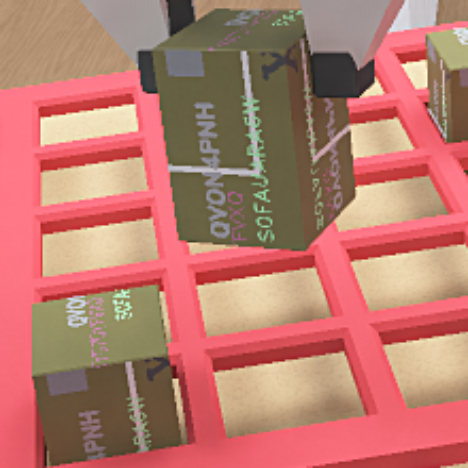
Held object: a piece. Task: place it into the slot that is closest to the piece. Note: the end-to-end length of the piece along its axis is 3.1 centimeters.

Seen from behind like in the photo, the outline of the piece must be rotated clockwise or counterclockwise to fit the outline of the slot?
counterclockwise
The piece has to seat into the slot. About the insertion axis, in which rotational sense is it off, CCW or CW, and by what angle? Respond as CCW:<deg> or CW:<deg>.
CW:31
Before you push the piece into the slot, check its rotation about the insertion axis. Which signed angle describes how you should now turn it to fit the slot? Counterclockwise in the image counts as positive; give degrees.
+31°
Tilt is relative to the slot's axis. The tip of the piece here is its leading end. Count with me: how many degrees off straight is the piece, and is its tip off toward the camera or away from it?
7 degrees, toward the camera.
